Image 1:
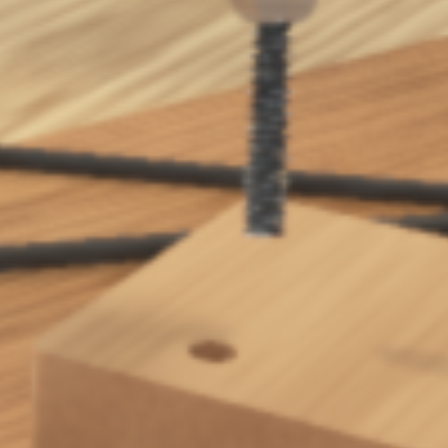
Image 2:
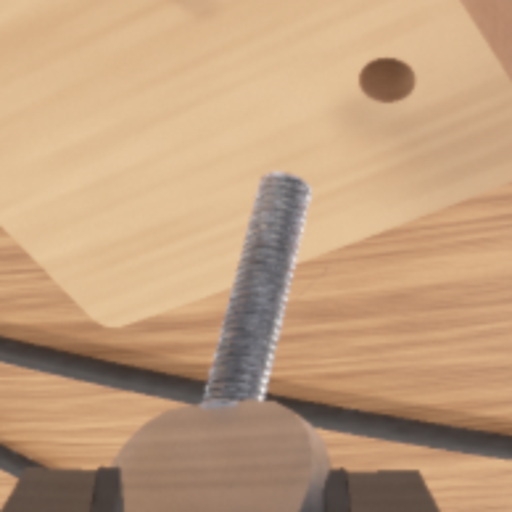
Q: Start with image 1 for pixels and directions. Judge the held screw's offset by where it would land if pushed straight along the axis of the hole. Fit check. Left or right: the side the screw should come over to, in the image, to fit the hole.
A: Left
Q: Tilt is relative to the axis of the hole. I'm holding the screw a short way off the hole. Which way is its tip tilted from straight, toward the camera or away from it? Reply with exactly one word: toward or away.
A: toward
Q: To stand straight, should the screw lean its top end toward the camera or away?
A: toward
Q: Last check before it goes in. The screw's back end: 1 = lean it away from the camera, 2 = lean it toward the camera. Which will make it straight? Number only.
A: 2
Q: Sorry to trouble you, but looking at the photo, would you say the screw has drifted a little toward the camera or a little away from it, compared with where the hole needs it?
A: away
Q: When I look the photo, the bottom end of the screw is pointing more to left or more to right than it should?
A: right
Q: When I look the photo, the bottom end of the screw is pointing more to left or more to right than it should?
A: right
